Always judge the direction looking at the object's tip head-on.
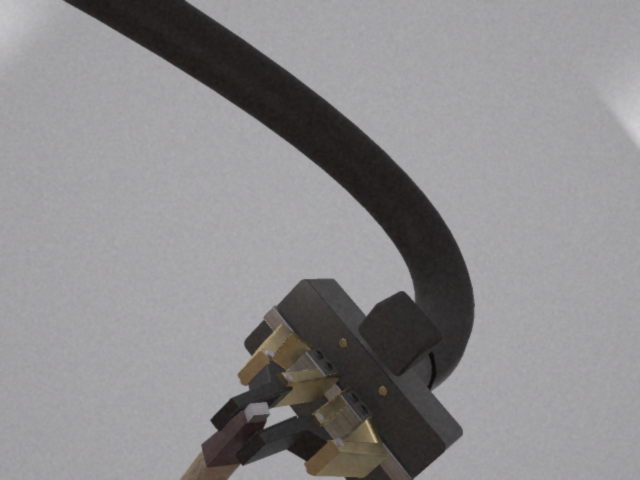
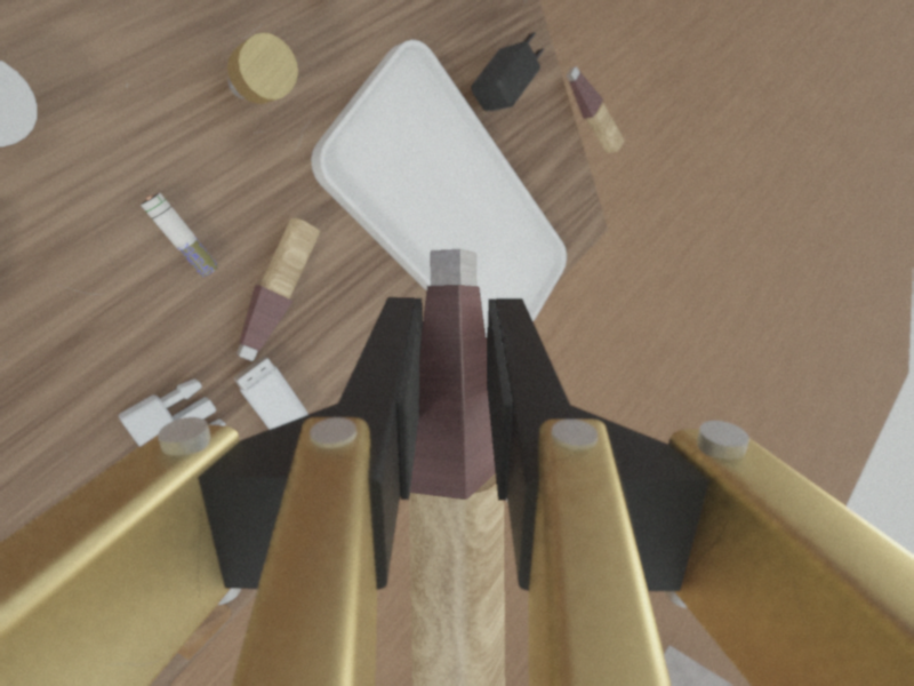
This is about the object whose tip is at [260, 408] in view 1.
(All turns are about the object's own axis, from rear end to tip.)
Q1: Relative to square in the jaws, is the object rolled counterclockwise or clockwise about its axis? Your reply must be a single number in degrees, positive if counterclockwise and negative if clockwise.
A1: -22
